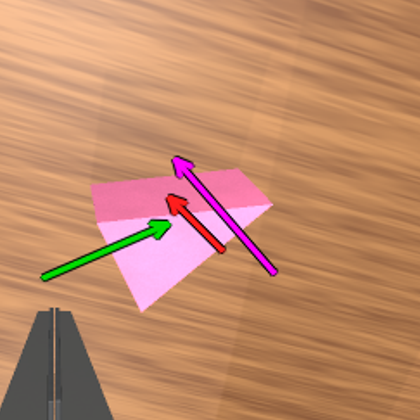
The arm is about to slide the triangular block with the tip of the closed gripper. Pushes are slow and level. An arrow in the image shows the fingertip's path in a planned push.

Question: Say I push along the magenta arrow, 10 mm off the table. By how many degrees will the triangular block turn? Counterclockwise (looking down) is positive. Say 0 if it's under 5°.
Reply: 59
